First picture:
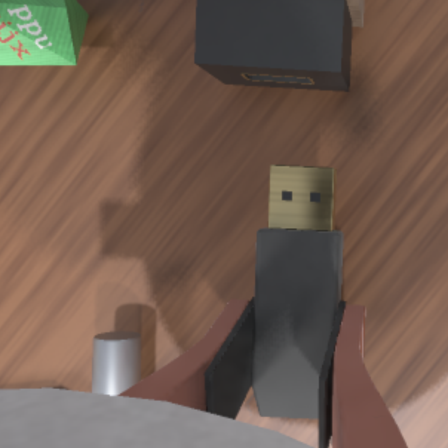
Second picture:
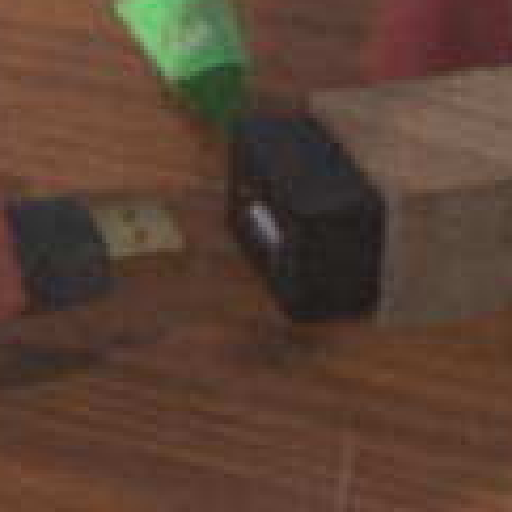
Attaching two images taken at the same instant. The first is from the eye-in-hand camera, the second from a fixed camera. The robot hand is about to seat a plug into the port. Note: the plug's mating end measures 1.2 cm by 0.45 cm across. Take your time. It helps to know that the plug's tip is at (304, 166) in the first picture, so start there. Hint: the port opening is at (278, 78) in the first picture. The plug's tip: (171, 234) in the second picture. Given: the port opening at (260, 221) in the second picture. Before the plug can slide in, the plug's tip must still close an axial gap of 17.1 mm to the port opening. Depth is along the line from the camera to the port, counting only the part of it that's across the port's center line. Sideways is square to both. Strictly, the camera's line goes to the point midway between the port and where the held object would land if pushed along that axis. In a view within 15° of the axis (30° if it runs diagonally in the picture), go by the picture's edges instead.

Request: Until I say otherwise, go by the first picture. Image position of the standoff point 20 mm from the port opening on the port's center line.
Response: (274, 181)
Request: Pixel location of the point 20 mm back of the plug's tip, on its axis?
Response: (300, 271)
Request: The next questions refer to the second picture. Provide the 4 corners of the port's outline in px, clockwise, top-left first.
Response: (245, 184), (277, 229), (275, 259), (243, 213)
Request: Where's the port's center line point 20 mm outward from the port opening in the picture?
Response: (136, 240)
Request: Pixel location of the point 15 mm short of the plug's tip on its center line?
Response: (74, 249)
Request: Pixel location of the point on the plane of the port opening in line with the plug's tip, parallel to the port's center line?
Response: (279, 217)
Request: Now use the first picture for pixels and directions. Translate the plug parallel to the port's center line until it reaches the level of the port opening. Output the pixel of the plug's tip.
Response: (308, 75)
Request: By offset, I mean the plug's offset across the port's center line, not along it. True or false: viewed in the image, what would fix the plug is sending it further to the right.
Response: False
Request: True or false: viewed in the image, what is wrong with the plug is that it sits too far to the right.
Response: True
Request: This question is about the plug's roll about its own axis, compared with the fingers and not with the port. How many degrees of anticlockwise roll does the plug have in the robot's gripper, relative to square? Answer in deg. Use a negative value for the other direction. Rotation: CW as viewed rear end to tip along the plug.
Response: 0
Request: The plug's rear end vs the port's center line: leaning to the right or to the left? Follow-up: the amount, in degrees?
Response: 0°
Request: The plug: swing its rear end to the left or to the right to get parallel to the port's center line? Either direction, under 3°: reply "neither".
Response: neither
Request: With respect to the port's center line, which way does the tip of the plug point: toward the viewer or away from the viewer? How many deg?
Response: 0°
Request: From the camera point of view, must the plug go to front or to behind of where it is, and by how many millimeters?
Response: To behind, 5.9 mm
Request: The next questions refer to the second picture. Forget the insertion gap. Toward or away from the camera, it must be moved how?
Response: Away from the camera
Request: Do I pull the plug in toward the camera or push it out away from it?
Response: Push it out away from the camera, 8.1 mm.
